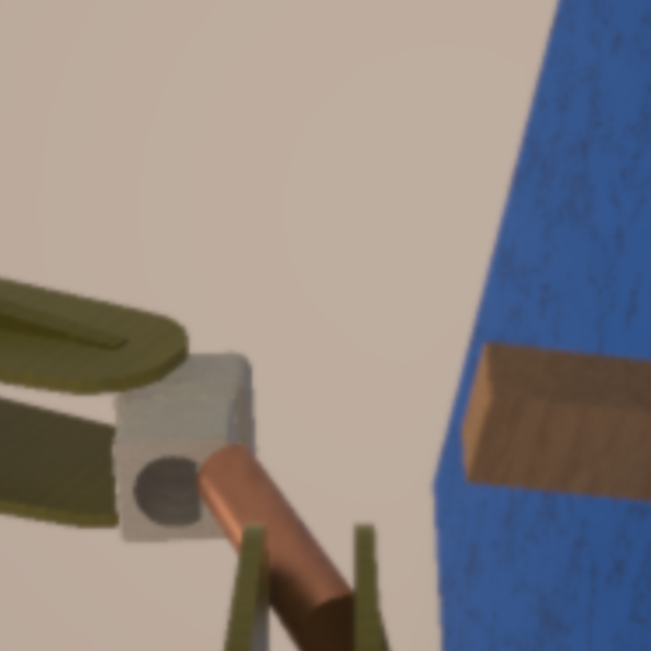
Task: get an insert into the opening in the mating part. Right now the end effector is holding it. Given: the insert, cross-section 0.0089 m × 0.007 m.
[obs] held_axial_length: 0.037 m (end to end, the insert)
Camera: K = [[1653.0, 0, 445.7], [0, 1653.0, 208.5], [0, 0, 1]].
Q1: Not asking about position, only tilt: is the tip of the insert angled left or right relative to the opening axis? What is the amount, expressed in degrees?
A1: left, 21 degrees

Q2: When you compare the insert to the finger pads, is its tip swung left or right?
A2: left

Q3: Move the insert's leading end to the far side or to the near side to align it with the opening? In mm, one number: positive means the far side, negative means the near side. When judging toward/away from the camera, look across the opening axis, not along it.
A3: 4.0

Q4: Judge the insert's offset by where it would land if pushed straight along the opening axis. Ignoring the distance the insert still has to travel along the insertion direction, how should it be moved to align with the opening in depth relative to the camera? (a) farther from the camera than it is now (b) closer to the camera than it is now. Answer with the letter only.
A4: a

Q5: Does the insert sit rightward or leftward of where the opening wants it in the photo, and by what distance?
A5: Rightward, 6.7 mm

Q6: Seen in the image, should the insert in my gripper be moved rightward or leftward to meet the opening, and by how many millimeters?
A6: Leftward, 6.7 mm
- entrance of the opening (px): (174, 491)
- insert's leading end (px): (231, 477)
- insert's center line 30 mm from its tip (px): (315, 600)
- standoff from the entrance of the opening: 1.4 mm
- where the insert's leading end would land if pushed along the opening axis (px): (231, 471)
